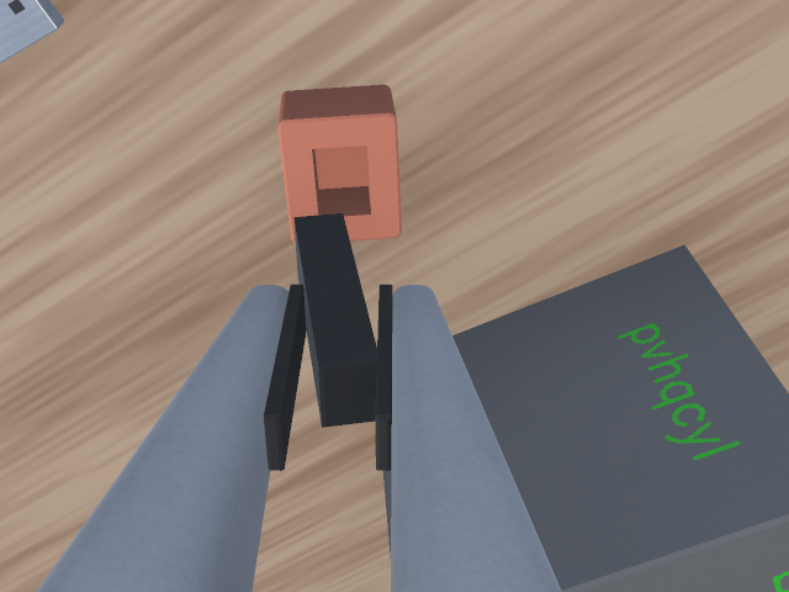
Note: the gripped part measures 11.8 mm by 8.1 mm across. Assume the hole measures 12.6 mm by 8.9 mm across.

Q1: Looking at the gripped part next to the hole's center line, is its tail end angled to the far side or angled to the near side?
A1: far side
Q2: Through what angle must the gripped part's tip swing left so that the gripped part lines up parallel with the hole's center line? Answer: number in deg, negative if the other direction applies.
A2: -6
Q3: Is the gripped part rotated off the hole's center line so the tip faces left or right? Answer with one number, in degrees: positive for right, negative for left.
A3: -6
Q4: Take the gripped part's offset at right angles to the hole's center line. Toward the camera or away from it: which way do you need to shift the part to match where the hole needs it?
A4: Toward
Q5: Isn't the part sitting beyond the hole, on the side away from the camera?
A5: Yes
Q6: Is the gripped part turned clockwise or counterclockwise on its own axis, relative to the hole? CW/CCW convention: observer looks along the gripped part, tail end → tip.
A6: clockwise
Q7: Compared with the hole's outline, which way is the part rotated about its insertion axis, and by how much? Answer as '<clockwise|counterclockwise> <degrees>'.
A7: clockwise 2
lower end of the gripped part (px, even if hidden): (319, 243)
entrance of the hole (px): (342, 182)
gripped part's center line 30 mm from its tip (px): (342, 355)
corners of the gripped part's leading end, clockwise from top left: (297, 218), (338, 214), (340, 267), (300, 270)
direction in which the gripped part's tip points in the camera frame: [-0.18, -0.59, 0.79]
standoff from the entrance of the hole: 2.0 mm
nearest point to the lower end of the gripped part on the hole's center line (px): (342, 187)
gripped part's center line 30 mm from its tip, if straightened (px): (319, 347)
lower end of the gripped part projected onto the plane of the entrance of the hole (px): (319, 237)
